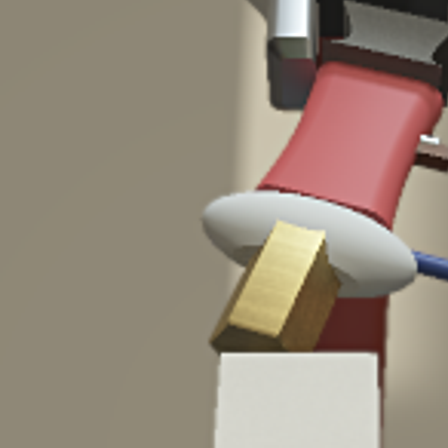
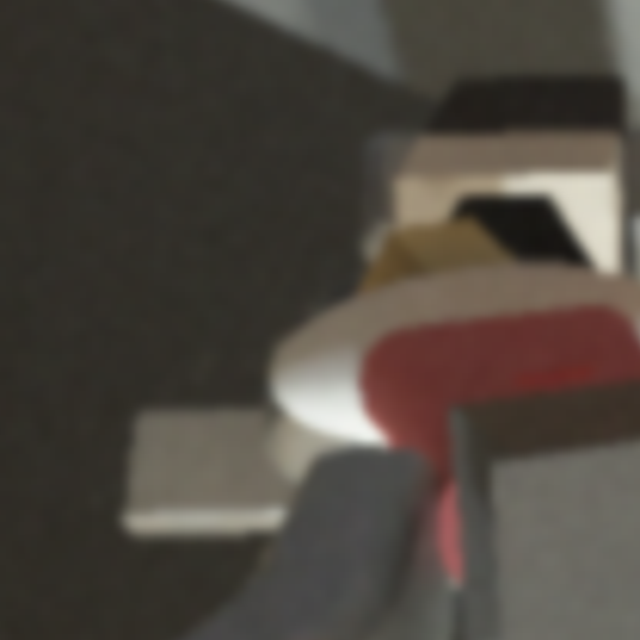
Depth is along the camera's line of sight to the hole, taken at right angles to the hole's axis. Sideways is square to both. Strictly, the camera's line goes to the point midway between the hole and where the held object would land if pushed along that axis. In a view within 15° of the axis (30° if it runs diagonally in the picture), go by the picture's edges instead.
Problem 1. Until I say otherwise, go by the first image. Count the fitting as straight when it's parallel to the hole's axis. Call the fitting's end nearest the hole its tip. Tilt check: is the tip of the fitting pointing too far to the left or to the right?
left

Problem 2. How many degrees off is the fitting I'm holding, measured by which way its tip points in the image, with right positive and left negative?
-19°

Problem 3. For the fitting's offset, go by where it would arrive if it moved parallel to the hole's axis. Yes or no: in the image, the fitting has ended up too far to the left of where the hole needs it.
Yes

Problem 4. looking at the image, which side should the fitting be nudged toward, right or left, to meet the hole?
right
